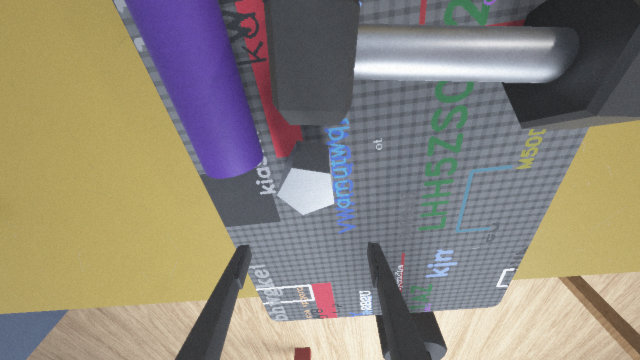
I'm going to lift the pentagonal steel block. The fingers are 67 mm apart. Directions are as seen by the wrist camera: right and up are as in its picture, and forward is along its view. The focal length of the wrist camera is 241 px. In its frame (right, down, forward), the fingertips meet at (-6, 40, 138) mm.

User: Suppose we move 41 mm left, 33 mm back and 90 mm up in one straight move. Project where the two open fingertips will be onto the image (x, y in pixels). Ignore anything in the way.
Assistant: (136, 66) and (288, 62)

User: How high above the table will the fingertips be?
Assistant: 49 mm

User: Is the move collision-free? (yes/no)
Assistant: no

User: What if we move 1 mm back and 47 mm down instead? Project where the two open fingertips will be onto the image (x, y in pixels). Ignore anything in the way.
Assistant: (250, 330) and (367, 329)

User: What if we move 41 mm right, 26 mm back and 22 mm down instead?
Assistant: (321, 311) and (465, 310)

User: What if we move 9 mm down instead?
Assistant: (250, 264) and (367, 262)

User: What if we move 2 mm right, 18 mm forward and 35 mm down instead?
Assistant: (261, 295) and (364, 293)

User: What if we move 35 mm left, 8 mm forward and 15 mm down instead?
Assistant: (197, 270) and (307, 268)

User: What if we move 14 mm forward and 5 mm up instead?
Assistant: (257, 235) and (362, 233)

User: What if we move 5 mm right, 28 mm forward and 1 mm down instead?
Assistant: (268, 239) and (365, 237)
